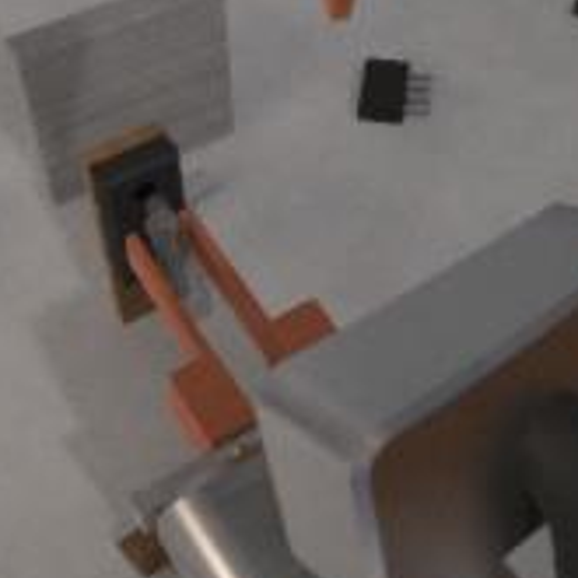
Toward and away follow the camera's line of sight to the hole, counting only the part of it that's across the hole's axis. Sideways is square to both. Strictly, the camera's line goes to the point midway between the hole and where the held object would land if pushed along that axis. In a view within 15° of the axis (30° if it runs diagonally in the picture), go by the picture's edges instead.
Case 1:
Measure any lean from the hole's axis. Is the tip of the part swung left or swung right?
It's swung right.
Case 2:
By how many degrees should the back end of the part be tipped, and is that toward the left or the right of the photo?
12.4°, toward the right.
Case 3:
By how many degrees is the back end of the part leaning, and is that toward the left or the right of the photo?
12.4°, toward the left.
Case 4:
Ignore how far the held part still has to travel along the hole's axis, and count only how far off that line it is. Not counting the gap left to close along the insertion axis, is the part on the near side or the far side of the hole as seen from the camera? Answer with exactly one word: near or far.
far
